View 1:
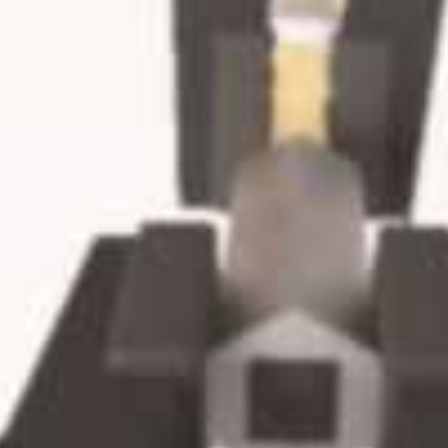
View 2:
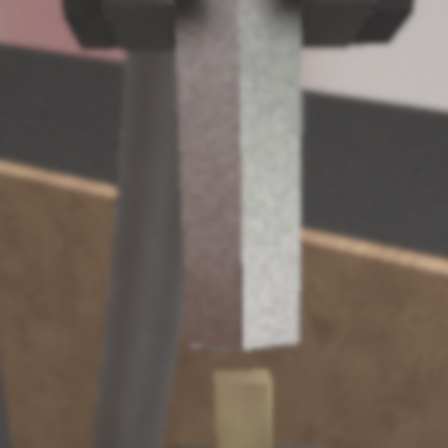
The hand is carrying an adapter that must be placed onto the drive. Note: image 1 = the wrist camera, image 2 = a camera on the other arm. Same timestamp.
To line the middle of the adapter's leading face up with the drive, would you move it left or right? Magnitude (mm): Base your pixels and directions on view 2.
0.0 mm

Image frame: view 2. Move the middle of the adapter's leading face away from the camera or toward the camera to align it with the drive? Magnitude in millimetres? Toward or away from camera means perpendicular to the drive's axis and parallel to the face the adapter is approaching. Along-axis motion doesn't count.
0.0 mm

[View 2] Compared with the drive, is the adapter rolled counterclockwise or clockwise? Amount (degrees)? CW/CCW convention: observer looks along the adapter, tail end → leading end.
0 deg

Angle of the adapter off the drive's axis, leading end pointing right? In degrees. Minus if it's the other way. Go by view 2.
0
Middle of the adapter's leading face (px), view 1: (297, 197)
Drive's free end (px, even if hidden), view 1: (297, 184)
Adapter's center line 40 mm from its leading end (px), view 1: (293, 359)
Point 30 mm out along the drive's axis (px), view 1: (295, 289)
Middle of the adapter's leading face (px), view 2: (241, 338)
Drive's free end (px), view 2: (242, 376)
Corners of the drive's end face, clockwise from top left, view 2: (213, 371), (268, 369), (271, 383), (214, 384)
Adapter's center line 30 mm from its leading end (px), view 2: (237, 39)
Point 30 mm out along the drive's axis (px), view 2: (237, 87)
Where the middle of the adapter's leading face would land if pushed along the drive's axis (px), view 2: (242, 376)
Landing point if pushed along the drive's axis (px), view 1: (297, 184)
